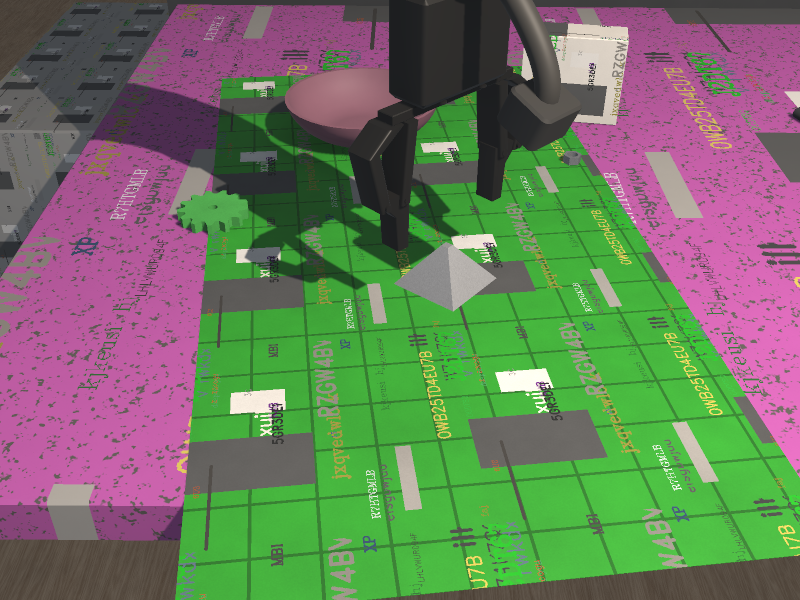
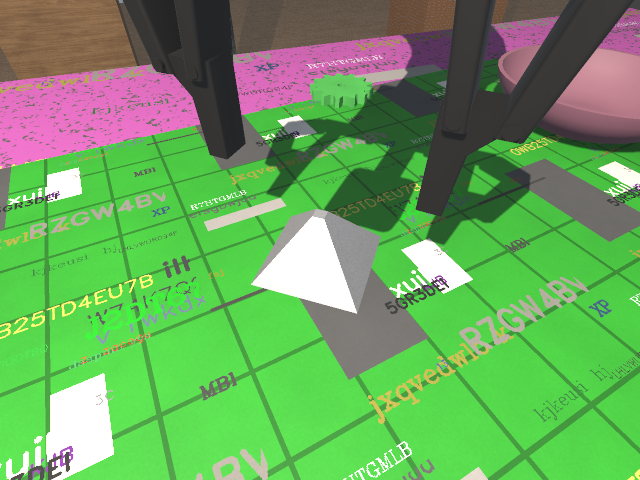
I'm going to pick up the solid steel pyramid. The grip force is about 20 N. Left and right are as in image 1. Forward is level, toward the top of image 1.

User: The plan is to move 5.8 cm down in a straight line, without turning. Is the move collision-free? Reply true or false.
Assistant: false
